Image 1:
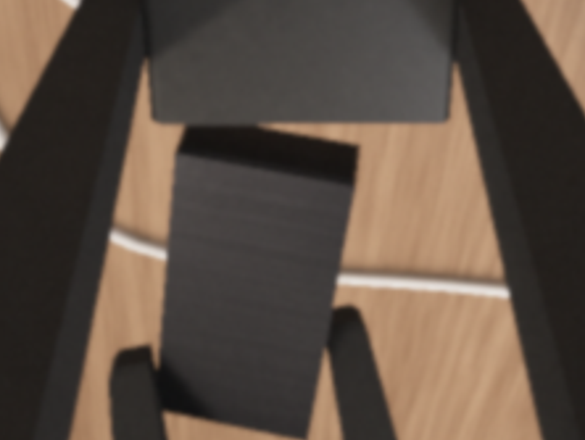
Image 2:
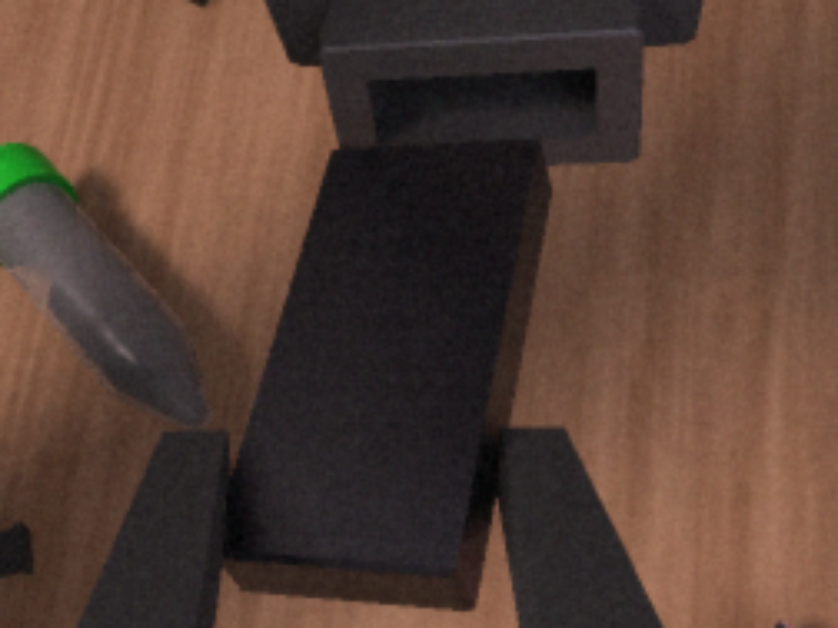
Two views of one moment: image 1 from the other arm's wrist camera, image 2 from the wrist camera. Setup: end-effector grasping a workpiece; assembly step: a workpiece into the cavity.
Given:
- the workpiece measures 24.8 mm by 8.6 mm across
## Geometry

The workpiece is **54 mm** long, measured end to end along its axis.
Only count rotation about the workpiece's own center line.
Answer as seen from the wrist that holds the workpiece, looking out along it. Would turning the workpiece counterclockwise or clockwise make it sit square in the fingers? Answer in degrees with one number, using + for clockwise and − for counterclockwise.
16

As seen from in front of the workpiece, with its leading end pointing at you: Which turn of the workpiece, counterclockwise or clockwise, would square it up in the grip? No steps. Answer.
counterclockwise
